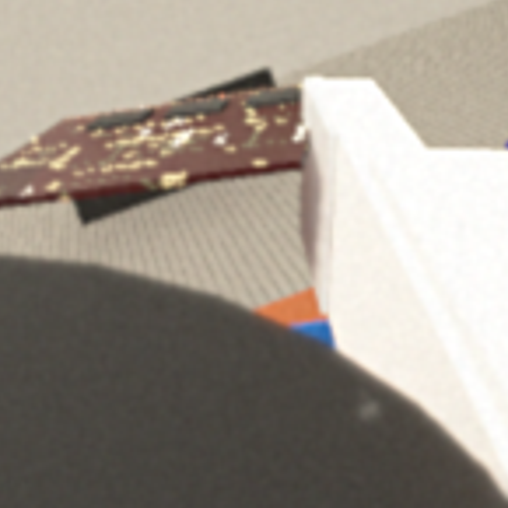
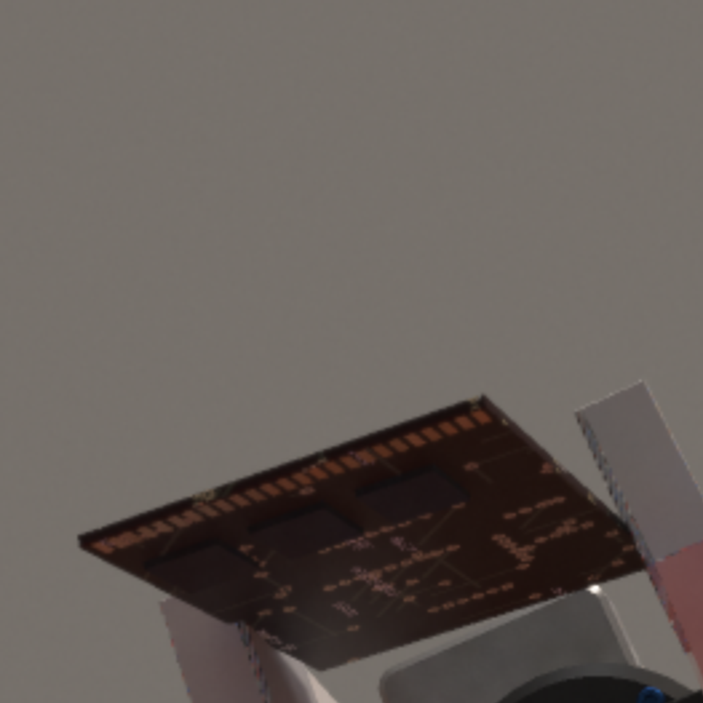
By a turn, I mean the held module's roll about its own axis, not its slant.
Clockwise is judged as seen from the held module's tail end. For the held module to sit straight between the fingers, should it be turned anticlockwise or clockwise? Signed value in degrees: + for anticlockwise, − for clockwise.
-10

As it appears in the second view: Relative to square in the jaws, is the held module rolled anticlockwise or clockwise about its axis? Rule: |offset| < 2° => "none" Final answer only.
clockwise

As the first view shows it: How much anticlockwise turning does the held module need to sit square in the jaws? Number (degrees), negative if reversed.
-10
